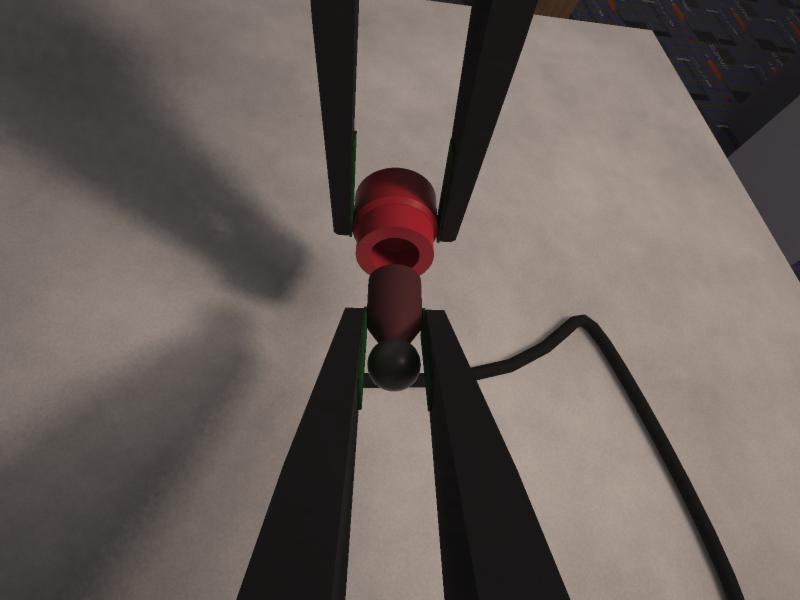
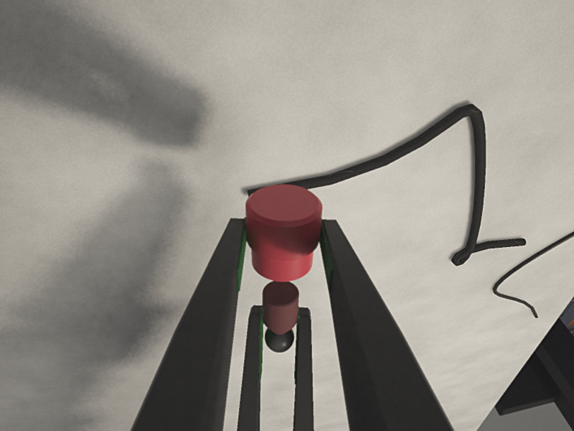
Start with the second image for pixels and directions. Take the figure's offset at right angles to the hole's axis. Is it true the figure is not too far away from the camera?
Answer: Yes

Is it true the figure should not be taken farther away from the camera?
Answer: No

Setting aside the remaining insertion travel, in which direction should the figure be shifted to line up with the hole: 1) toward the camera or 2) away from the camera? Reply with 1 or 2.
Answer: 2
